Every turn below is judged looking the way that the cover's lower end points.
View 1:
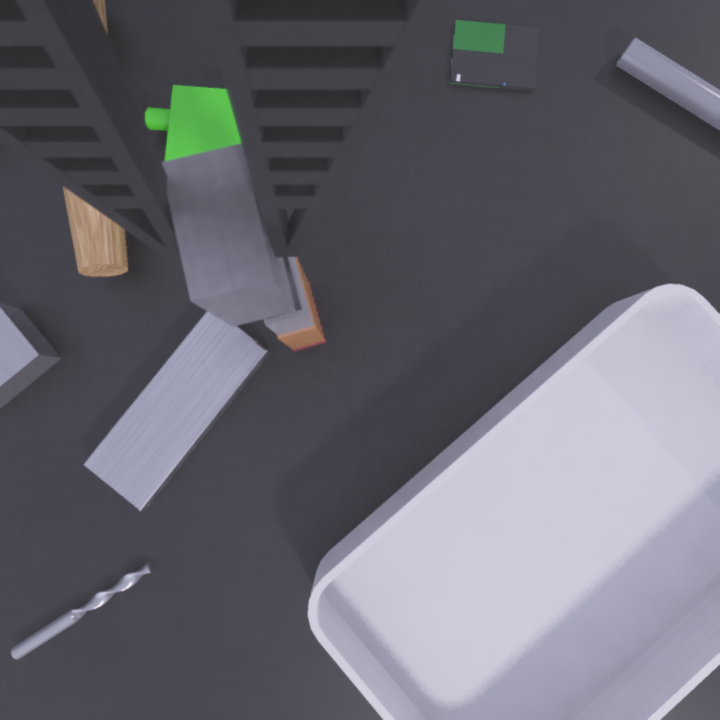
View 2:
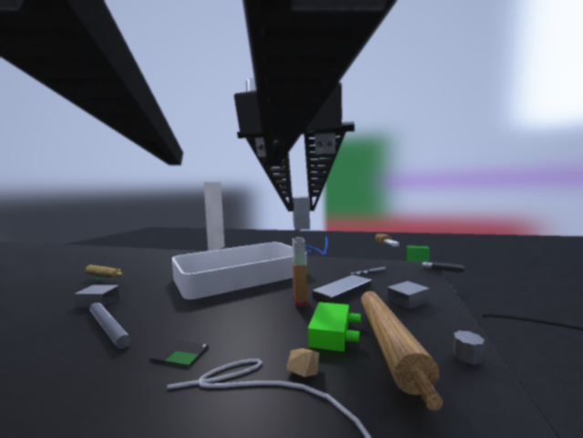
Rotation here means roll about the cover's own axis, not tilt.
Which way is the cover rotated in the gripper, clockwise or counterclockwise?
Counterclockwise
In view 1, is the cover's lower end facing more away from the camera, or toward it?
Away
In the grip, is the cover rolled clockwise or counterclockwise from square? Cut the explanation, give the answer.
Counterclockwise
